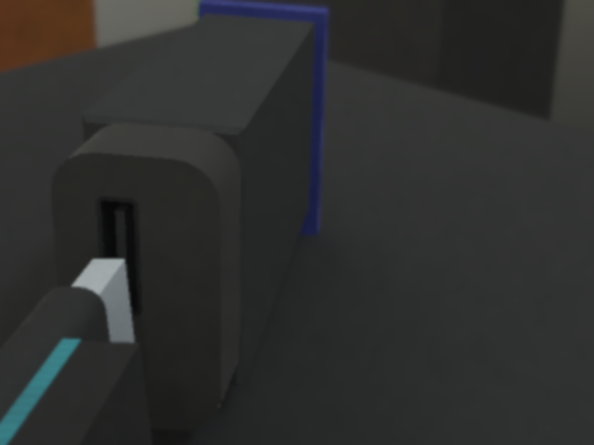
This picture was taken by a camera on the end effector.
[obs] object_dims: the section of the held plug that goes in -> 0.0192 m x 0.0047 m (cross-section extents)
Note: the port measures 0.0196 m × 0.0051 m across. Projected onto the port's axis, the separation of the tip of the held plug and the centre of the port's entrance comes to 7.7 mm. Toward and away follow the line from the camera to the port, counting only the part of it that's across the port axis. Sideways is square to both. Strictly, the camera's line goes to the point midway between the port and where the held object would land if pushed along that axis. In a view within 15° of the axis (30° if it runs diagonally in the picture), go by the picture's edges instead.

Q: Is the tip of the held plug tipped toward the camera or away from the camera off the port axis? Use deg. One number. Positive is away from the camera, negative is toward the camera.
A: 0.3
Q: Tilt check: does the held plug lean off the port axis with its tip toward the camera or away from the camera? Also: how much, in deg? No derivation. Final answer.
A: Away, 0.3 deg
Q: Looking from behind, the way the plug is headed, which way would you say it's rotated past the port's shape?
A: Counterclockwise.
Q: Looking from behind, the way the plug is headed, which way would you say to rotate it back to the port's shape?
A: Clockwise.
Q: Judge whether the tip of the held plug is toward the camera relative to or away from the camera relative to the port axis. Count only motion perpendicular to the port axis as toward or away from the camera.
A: Away
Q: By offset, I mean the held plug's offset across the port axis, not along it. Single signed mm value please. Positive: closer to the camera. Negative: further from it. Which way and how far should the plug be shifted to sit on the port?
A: 2.6
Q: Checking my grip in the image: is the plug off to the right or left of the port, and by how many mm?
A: Right, 4.6 mm
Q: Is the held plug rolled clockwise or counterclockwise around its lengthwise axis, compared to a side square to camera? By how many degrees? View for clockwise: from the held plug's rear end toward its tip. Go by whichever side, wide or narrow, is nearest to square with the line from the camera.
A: Counterclockwise, 34.0 deg
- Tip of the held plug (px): (116, 314)
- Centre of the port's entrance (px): (119, 257)
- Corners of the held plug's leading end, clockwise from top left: (93, 257), (125, 258), (138, 369), (107, 368)
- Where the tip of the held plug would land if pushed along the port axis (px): (136, 284)
